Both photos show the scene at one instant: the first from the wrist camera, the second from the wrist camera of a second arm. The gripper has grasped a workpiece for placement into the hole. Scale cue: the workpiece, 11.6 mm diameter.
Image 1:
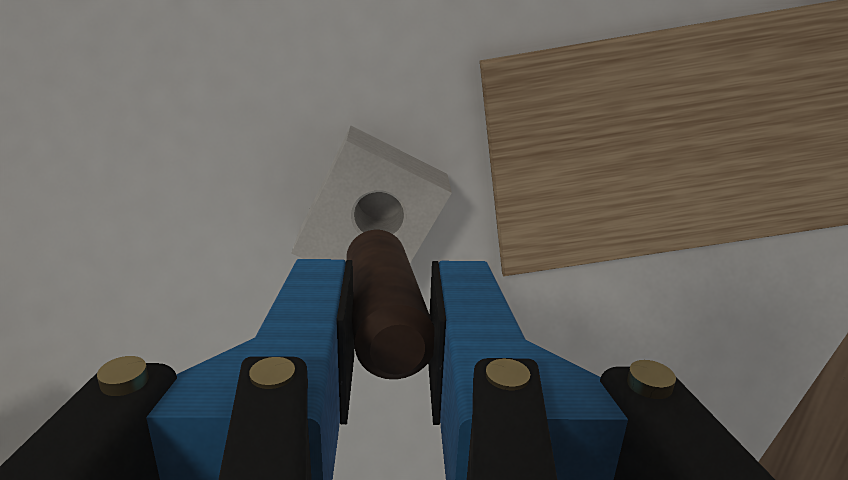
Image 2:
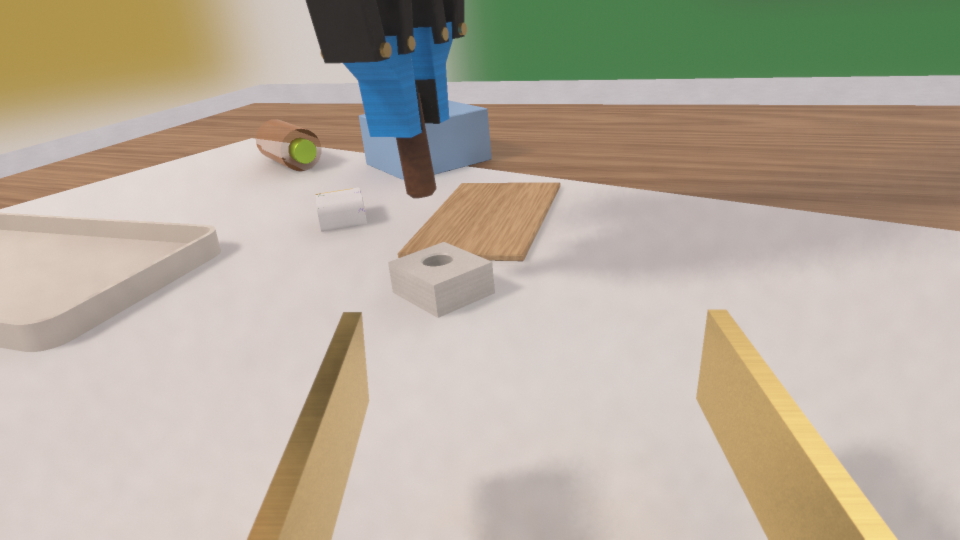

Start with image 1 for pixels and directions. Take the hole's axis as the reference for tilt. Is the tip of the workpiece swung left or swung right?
It's swung left.
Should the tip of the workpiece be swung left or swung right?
It should be swung right.
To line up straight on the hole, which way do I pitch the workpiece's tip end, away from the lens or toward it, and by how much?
Toward the lens, 8°
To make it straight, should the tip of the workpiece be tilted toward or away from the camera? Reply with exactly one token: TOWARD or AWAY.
TOWARD
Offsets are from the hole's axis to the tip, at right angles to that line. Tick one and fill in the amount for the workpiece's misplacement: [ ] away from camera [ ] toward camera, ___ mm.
Toward camera, 3.0 mm
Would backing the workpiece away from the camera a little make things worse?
No
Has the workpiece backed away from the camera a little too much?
No
